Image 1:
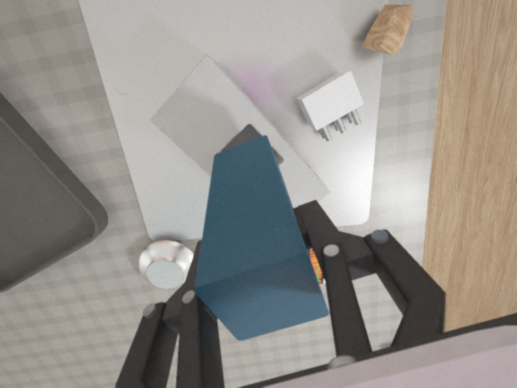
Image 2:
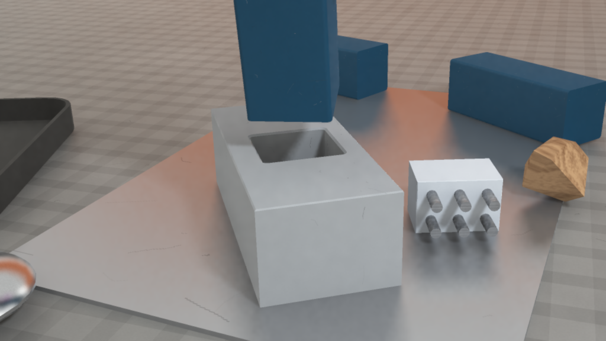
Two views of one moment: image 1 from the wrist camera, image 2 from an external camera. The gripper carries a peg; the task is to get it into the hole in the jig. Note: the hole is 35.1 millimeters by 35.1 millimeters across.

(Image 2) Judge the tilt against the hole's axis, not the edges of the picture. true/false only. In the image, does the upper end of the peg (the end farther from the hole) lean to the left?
true
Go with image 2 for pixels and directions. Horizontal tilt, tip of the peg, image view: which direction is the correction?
Left
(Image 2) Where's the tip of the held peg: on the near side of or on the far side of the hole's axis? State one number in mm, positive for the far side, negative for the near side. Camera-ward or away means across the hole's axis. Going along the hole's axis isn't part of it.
-1.6
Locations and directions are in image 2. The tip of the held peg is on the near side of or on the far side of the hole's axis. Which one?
Near side
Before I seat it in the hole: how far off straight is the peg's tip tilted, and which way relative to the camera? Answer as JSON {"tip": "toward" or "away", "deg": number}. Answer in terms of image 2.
{"tip": "away", "deg": 11}
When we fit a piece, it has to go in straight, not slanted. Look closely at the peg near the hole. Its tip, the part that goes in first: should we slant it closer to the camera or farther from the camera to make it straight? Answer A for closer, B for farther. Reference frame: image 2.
A
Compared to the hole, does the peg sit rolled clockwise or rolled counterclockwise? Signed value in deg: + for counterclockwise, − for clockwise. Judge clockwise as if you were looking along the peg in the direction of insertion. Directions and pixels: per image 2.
-22
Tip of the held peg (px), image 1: [250, 168]
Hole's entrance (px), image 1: [248, 159]
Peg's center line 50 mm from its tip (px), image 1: [256, 218]
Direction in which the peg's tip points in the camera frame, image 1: [-0.09, -0.55, 0.83]
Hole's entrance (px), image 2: [295, 144]
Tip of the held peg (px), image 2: [295, 101]
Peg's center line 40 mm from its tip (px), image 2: [288, 11]
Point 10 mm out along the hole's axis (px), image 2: [294, 122]
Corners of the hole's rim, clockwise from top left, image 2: [248, 135], [323, 127], [346, 153], [263, 162]
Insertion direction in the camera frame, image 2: [0.03, 0.92, 0.38]
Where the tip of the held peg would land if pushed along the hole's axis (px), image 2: [296, 145]
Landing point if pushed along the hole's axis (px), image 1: [250, 160]
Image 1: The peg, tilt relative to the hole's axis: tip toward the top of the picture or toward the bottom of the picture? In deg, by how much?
Up, 11°
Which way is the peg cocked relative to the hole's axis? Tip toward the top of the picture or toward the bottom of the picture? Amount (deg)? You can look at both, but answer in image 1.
Up, 11°
